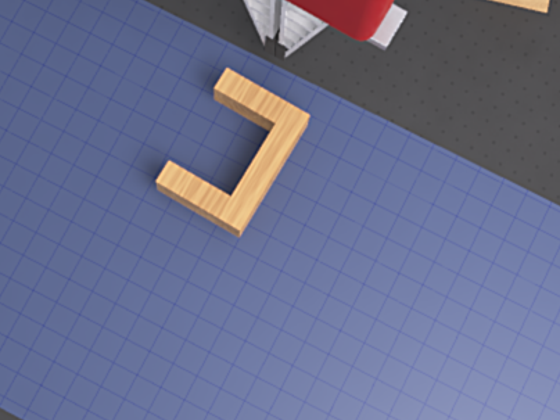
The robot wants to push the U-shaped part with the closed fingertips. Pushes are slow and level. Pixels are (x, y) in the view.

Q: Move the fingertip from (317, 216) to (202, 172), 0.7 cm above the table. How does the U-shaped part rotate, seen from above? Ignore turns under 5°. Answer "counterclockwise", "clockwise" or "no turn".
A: clockwise
